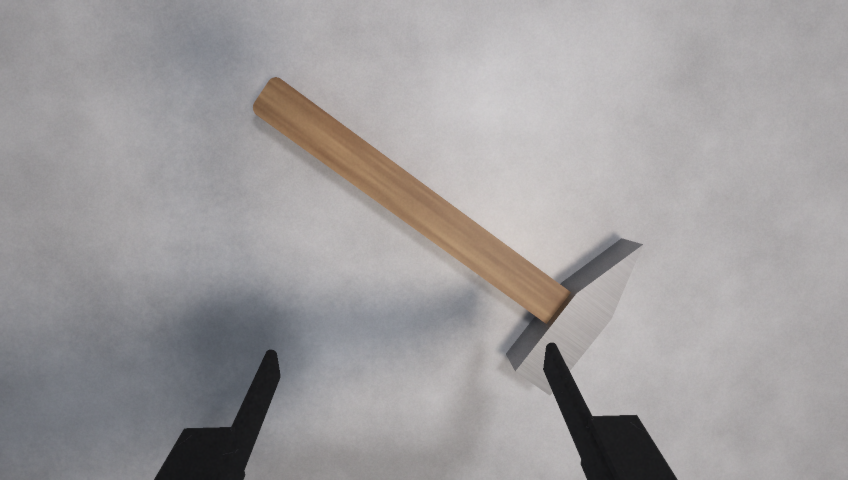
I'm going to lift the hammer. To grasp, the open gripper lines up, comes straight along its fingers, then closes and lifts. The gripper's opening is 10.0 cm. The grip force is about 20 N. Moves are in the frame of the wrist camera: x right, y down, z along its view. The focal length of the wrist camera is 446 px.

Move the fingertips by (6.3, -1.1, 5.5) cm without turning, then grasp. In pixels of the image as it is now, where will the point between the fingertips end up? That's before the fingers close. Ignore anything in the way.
(541, 309)

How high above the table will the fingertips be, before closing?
1.3 cm

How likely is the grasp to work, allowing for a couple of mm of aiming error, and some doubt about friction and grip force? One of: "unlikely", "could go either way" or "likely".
likely

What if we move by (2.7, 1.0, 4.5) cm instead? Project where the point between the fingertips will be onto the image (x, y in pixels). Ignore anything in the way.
(470, 357)

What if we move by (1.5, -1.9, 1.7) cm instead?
(451, 304)

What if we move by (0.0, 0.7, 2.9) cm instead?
(414, 360)

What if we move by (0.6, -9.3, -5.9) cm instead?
(430, 47)
